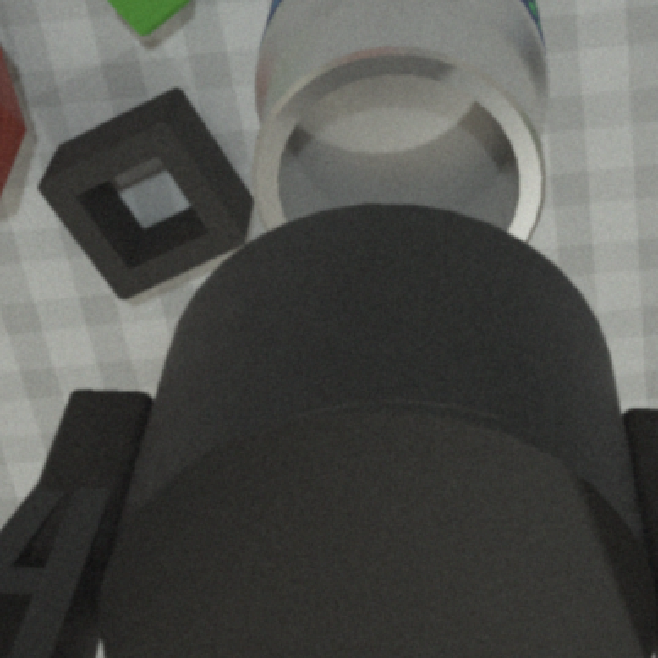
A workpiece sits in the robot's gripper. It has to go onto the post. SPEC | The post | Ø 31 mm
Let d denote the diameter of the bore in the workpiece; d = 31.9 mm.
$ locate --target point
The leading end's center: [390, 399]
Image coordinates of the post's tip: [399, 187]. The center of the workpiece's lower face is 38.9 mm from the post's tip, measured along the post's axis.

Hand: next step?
It's lined up and straight, so slide it straight on.

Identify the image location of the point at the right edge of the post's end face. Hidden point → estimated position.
[540, 193]

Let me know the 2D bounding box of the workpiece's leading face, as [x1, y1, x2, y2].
[165, 203, 613, 568]

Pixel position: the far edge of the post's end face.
[394, 307]

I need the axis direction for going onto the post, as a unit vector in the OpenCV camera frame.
[-0.04, -0.51, 0.86]

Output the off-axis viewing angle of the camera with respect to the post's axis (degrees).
27°

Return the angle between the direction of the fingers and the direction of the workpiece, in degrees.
0°

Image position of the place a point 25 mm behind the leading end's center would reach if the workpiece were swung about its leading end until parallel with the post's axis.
[382, 615]

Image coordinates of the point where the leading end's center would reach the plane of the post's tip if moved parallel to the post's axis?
[399, 185]
